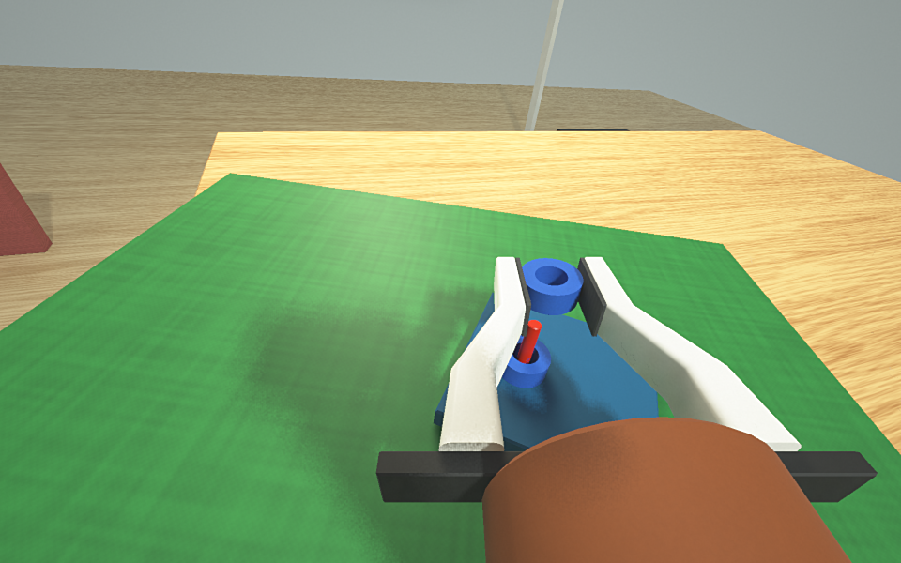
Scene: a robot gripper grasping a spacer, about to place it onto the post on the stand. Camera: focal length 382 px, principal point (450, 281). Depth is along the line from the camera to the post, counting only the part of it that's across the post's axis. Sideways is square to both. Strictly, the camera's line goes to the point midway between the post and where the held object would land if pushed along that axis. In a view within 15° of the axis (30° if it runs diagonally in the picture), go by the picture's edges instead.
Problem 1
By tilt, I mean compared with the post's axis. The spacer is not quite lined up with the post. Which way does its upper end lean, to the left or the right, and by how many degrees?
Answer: To the left, 6°
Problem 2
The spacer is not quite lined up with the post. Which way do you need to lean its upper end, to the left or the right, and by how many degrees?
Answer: To the right, 6°
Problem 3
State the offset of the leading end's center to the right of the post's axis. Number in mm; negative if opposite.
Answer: 1.0
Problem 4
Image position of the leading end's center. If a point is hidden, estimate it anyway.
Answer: (547, 295)
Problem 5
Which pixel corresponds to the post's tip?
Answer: (535, 324)
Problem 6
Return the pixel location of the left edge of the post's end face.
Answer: (529, 322)
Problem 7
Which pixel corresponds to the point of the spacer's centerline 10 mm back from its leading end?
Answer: (551, 276)
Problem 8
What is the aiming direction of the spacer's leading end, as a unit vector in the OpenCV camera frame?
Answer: [0.00, 0.79, 0.62]
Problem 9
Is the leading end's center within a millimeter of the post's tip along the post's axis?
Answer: no
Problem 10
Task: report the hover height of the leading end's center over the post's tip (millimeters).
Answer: 16.6
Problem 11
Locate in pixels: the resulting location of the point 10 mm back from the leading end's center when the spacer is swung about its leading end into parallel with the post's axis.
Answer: (553, 277)
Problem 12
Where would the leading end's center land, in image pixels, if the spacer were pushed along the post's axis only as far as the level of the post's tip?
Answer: (537, 323)
